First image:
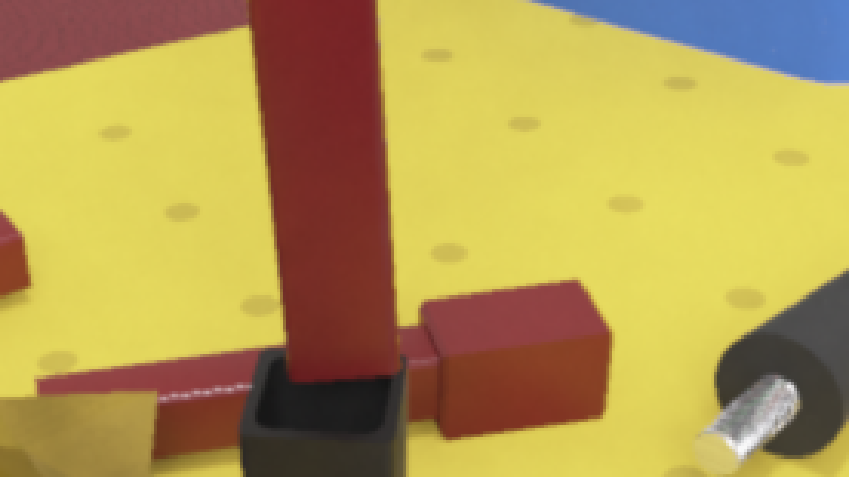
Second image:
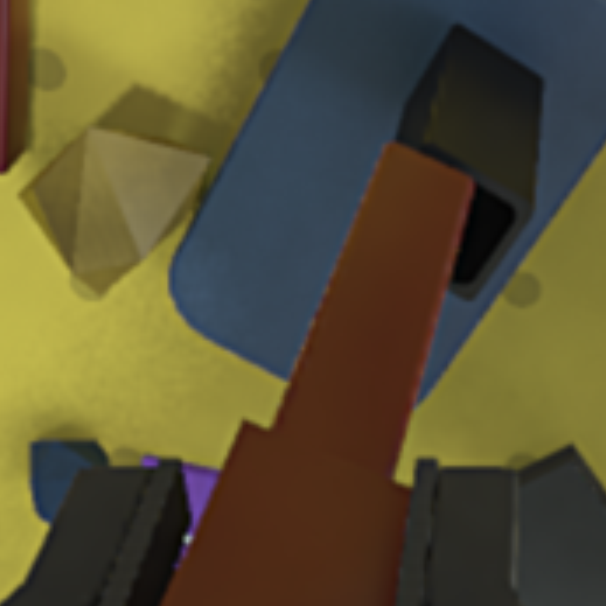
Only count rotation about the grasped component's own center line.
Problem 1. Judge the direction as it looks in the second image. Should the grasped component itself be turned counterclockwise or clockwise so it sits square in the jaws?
Counterclockwise
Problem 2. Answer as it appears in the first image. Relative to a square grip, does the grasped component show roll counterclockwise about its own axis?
No
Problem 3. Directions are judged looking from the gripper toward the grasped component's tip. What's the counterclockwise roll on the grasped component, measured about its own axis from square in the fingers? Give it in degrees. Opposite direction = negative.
-25
